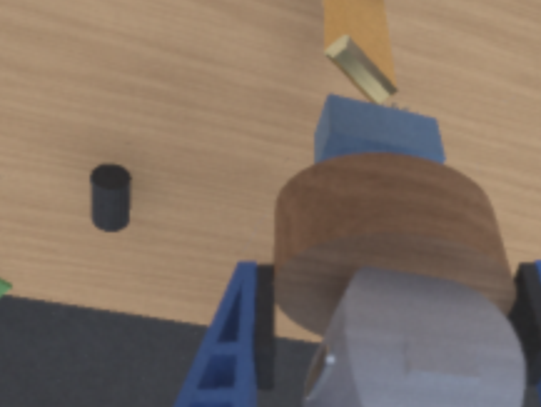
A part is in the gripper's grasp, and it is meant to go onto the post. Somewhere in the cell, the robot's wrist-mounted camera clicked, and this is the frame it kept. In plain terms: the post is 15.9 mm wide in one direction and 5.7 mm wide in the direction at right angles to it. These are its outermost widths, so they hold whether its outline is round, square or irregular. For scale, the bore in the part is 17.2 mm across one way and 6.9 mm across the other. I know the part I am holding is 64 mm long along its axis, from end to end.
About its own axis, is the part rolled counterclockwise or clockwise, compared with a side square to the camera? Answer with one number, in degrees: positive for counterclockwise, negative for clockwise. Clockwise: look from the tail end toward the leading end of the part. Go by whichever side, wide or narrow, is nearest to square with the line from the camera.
-25
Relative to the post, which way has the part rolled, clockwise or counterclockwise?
counterclockwise
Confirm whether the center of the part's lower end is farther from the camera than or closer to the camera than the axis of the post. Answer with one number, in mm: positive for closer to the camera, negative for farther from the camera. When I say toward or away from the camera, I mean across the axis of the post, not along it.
-2.8
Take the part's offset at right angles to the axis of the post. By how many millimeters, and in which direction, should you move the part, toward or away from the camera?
2.8 mm toward the camera
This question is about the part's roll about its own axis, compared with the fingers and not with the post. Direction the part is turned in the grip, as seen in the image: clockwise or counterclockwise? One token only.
clockwise
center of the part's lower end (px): (375, 127)
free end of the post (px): (362, 76)
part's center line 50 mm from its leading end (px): (406, 375)
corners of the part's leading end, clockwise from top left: (328, 91), (438, 117), (417, 159), (312, 137)
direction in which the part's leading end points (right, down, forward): [-0.05, -0.77, 0.63]
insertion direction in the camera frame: [-0.03, -0.77, 0.64]
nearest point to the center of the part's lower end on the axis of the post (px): (365, 115)
